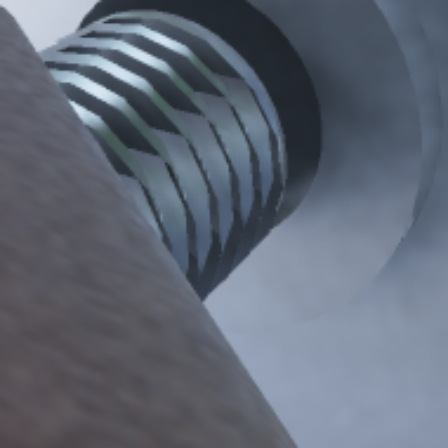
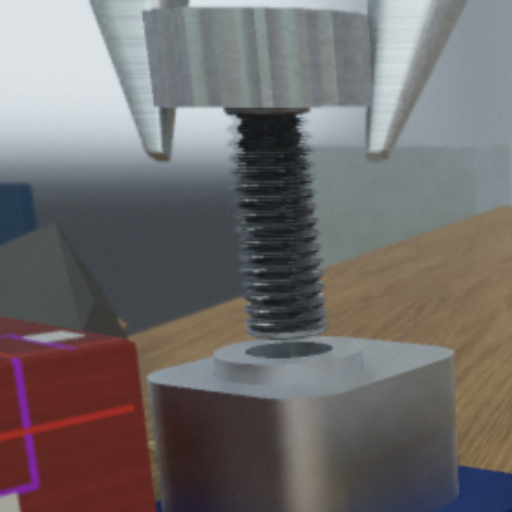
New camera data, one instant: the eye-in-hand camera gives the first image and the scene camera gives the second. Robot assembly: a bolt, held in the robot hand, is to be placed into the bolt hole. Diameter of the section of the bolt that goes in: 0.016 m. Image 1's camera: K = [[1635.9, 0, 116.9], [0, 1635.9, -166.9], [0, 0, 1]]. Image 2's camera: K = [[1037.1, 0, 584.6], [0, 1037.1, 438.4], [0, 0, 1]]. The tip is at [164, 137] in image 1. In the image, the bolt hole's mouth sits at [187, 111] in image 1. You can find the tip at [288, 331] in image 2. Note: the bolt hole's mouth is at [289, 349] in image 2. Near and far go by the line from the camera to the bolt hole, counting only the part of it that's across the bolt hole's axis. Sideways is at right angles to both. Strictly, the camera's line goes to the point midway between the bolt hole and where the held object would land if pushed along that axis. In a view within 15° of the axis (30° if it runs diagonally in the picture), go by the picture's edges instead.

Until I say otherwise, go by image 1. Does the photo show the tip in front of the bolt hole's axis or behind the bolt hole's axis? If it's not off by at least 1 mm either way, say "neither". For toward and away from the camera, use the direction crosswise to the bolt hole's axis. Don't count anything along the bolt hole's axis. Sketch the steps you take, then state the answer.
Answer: Image 1: tip at [164, 137], bolt hole at [187, 111]
Image 2: tip at [288, 331], bolt hole at [289, 349]
Let g be the gap along the axis, d the offset away from image 1's camera, and s the offset downward in image 1
s ≈ 0.2 mm
In image 1 it looks 2.0 mm out along the axis: 0.55 g + 0.83 d = 2.0
In image 2 it looks 3.6 mm out along the axis: 0.98 g - 0.09 d + 0.17 s = 3.6
Solving: g = 3.6 mm, d = 0.0 mm
Final answer: neither
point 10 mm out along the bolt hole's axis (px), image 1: [111, 182]
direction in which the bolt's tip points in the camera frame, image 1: [0.48, -0.20, 0.85]
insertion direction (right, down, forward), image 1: [0.45, -0.23, 0.87]
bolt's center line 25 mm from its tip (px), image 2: [275, 200]
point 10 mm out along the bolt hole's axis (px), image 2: [285, 298]
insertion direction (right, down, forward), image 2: [0.00, 0.96, 0.28]
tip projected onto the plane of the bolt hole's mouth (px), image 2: [289, 349]
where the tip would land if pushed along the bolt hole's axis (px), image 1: [190, 113]
